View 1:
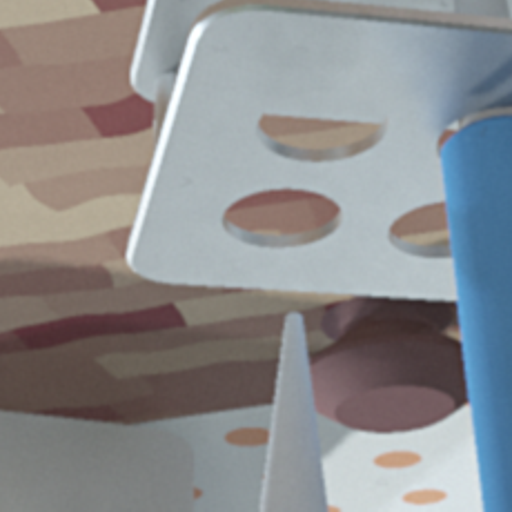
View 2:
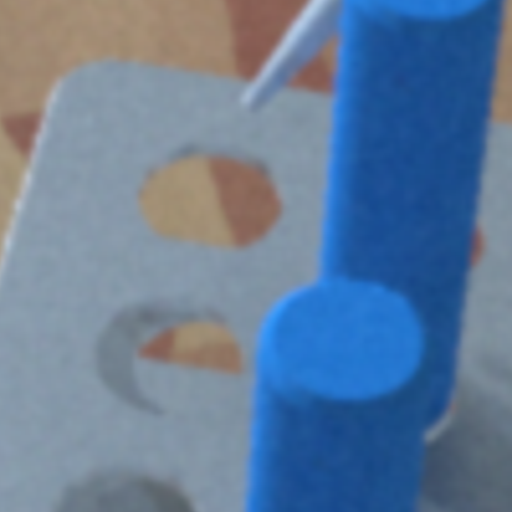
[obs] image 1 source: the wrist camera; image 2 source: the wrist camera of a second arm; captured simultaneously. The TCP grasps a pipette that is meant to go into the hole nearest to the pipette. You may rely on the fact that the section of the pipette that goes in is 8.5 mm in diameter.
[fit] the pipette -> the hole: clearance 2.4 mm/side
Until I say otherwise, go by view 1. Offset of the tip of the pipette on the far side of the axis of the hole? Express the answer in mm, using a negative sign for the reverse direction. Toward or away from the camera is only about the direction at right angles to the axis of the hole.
-3.1
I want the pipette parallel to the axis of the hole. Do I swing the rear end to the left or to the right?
right
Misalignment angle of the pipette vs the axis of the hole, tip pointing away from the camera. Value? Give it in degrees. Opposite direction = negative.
29
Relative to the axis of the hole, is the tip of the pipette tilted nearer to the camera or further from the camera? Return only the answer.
further
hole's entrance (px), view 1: (282, 219)
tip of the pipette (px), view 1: (294, 319)
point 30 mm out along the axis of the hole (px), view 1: (295, 488)
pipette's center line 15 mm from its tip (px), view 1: (294, 413)
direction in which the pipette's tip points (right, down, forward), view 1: [0.00, -0.39, 0.92]
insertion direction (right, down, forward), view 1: [-0.04, -0.79, 0.61]
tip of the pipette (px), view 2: (251, 104)
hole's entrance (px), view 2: (210, 197)
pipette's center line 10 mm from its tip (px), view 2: (310, 34)
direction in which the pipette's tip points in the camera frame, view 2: [-0.53, 0.64, 0.55]
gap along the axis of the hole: 13.4 mm
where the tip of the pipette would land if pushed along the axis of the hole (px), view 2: (244, 203)
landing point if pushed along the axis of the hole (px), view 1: (288, 204)
